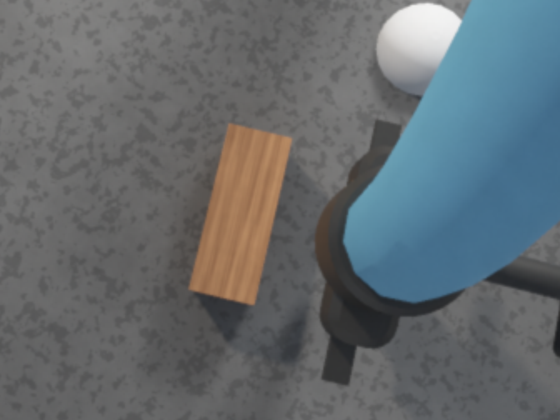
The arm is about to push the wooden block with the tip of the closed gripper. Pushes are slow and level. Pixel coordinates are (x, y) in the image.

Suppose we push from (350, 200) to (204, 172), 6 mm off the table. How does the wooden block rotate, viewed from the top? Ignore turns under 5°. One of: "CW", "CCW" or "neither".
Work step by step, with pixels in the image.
In the image, it goes mostly left.
The center of mass is at (240, 215).
The push's line passes above the center of mass.
Pushing left, above the center of mass, turns it counterclockwise.
Answer: CCW
